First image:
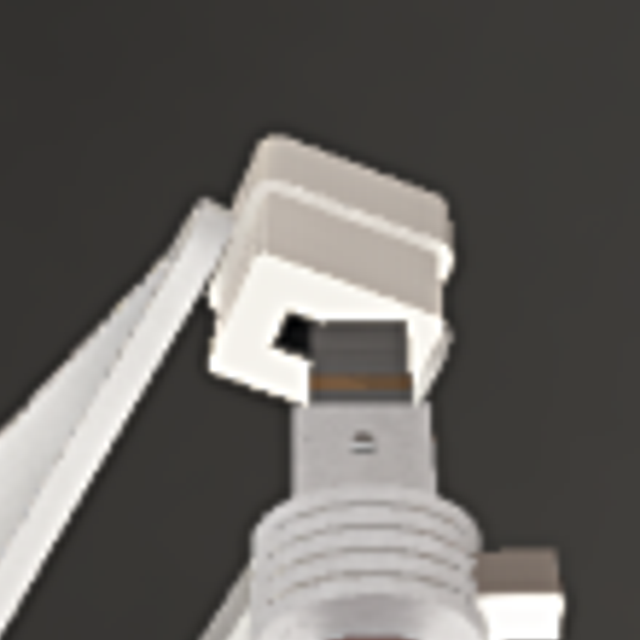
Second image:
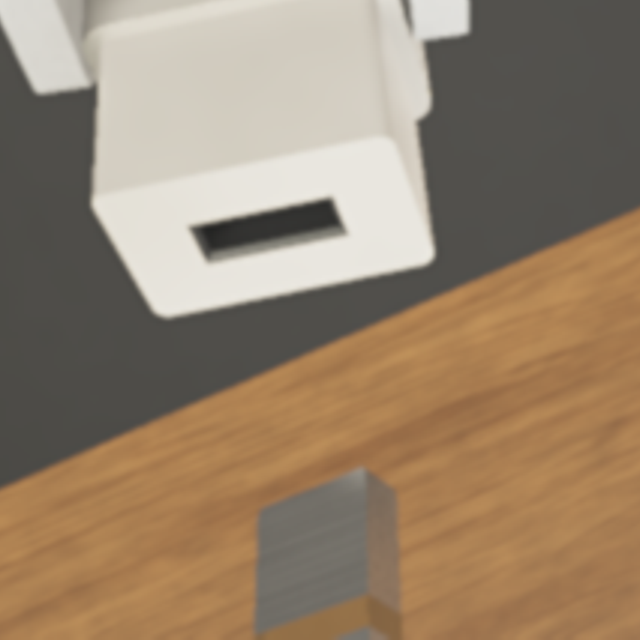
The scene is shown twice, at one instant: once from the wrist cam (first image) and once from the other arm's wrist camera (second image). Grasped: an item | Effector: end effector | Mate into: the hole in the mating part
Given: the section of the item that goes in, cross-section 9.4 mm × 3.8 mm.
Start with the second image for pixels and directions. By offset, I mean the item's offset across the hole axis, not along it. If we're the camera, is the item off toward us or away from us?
away from us
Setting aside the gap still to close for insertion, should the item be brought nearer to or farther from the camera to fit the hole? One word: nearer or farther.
nearer
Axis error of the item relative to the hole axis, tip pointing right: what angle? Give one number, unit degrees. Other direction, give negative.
3.8
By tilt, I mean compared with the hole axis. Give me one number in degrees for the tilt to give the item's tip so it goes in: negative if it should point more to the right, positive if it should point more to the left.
+3.8°
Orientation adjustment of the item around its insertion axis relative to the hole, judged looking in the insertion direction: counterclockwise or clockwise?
clockwise
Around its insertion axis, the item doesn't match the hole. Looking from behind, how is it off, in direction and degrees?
Counter-clockwise by 23.0°
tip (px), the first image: (359, 335)
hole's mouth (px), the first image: (325, 345)
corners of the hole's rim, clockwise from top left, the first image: (290, 314), (374, 345), (359, 375), (276, 345)
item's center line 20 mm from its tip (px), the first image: (363, 469)
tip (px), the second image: (327, 498)
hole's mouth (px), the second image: (268, 230)
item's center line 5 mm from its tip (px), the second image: (327, 567)
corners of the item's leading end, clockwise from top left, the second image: (261, 508), (363, 467), (393, 488), (292, 527)
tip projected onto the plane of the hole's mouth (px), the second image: (313, 310)
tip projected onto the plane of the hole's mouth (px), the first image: (360, 260)
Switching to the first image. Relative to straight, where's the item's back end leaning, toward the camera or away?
It's leaning away from the camera.
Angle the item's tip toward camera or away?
away
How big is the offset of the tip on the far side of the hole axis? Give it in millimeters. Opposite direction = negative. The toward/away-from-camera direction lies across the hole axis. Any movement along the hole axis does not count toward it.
-11
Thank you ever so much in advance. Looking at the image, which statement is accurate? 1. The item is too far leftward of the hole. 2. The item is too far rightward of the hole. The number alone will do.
2
